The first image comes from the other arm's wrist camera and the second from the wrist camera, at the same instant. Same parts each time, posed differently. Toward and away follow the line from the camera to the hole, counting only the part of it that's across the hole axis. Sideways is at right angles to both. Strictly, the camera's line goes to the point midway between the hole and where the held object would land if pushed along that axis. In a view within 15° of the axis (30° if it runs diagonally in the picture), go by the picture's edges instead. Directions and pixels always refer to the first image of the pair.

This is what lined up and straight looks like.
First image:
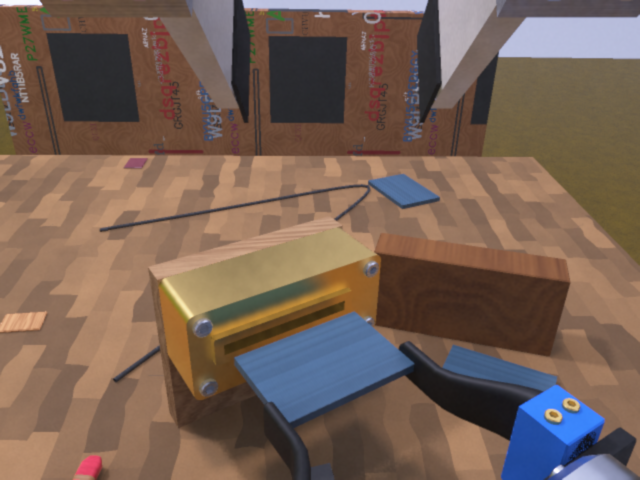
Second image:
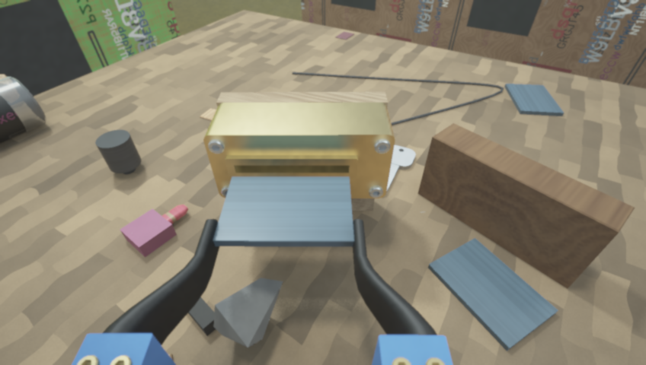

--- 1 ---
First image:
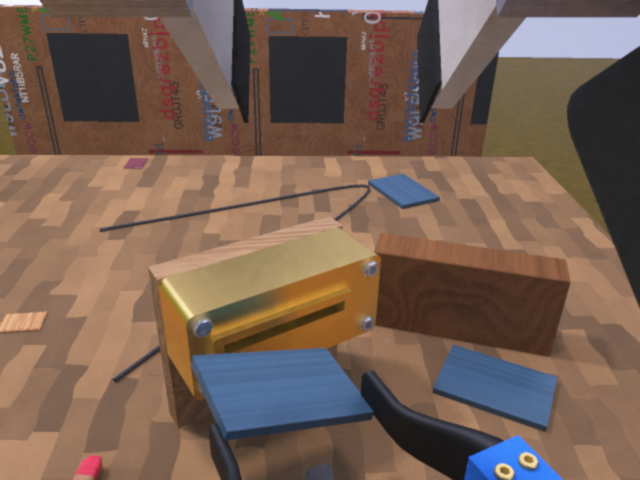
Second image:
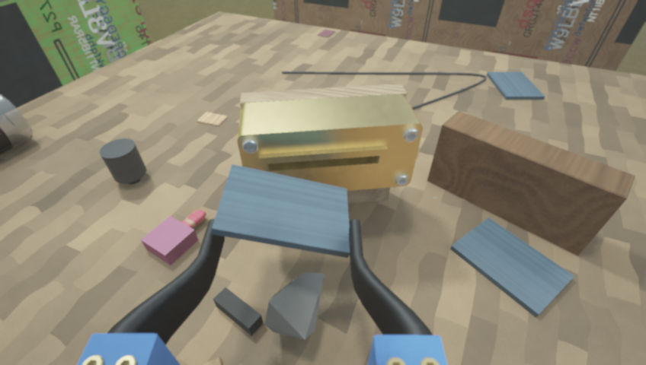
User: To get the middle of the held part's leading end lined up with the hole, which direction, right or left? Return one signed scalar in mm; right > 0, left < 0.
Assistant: 14
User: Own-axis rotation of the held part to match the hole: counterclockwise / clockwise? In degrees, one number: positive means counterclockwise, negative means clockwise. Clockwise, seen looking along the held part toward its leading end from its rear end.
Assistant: 16
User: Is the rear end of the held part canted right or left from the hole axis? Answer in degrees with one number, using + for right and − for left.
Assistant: -6
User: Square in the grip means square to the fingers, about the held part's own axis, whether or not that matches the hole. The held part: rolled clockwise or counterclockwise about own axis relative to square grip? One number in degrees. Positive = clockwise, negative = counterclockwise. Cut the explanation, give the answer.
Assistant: 16
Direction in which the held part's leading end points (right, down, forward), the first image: [-0.45, -0.45, 0.78]

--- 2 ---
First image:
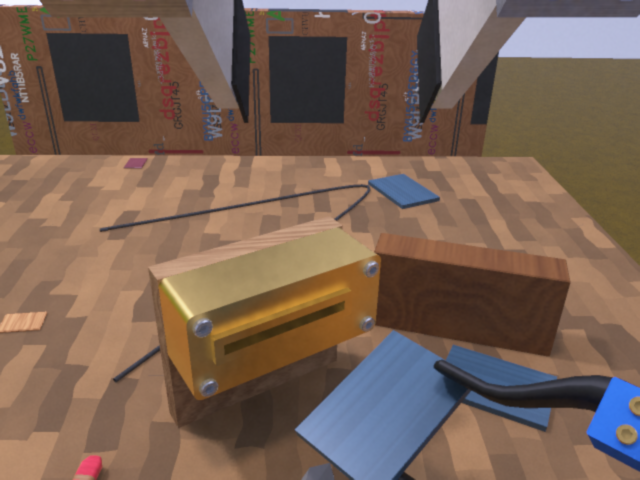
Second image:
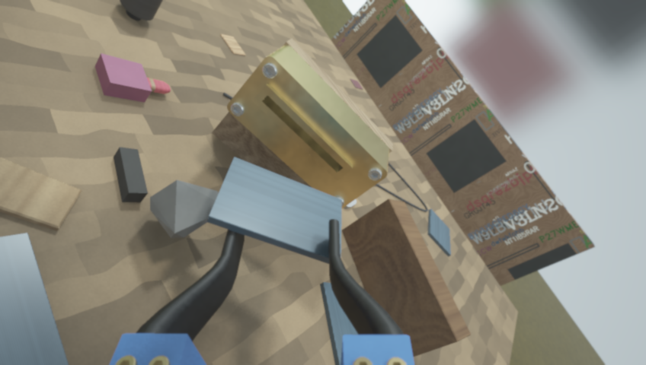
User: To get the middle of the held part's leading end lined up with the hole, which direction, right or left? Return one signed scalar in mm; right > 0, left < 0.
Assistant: -2
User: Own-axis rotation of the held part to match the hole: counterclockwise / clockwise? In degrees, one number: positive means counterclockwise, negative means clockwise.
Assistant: -17
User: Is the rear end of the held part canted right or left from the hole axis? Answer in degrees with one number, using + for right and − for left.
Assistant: 10
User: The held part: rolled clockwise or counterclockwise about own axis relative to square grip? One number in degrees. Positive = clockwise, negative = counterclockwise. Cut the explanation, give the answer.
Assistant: 26
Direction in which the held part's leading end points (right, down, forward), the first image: [-0.70, -0.36, 0.62]
